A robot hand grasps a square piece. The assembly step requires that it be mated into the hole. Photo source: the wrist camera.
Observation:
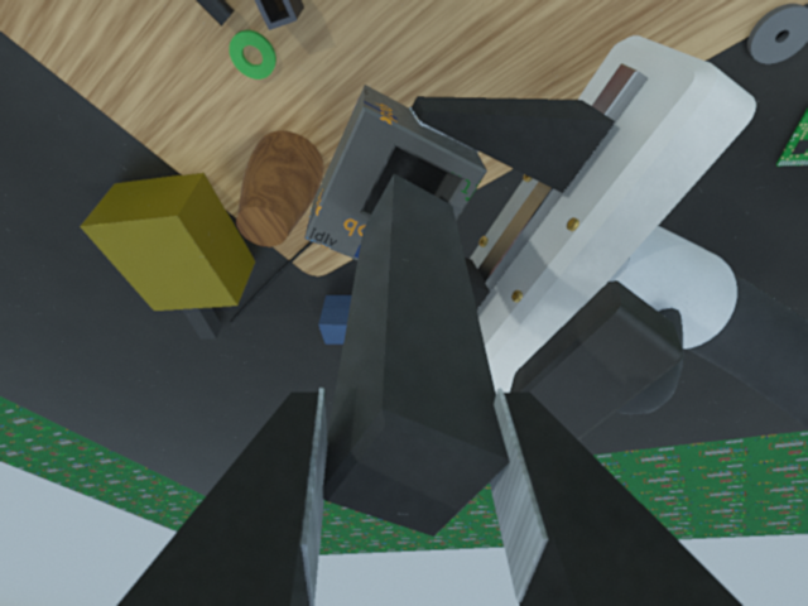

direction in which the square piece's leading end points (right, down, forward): [0.00, -0.54, 0.84]
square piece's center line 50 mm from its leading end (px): [408, 305]
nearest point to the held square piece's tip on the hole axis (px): [412, 201]

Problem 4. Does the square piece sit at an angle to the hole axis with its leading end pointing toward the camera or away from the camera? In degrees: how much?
away, 3°

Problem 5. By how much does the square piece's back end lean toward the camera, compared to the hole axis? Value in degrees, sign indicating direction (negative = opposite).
3
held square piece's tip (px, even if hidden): [407, 216]

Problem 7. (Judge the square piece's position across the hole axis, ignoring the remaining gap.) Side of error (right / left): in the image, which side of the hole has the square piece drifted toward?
Left

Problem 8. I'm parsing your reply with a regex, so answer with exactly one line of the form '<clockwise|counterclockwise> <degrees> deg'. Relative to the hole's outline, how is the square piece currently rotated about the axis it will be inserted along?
clockwise 2 deg

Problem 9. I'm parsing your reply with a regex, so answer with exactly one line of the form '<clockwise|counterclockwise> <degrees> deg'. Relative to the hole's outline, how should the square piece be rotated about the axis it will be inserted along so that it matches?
counterclockwise 2 deg

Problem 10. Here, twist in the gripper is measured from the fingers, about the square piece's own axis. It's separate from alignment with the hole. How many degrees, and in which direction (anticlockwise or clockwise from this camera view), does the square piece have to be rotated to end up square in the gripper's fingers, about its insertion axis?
26°, anticlockwise

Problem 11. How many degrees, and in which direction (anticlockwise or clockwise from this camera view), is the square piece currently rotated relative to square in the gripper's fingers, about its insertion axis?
26°, clockwise
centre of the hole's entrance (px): [411, 196]

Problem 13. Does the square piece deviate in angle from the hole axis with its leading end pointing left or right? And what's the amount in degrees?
right, 3°

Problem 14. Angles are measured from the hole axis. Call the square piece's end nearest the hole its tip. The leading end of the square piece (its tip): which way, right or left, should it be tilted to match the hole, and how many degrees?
Left, 3°

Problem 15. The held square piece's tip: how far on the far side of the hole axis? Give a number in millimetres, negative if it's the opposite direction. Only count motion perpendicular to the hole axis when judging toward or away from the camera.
4.5
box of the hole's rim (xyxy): [362, 146, 462, 240]
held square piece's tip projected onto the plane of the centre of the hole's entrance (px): [406, 211]
